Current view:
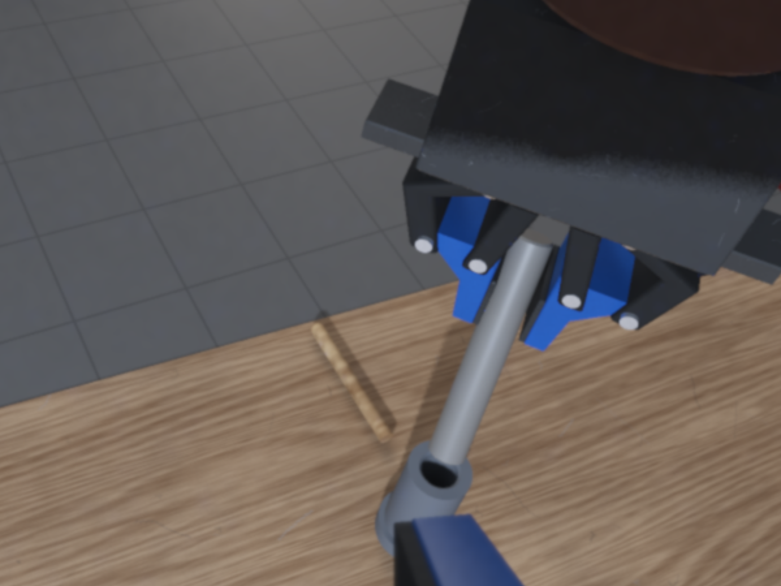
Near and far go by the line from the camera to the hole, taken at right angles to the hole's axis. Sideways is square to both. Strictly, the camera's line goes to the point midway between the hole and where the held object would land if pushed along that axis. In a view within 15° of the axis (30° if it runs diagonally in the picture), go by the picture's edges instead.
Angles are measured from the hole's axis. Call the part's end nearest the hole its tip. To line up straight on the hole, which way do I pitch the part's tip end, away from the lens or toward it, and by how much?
Away from the lens, 25°

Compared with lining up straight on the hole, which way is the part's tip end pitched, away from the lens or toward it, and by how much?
Toward the lens, 25°
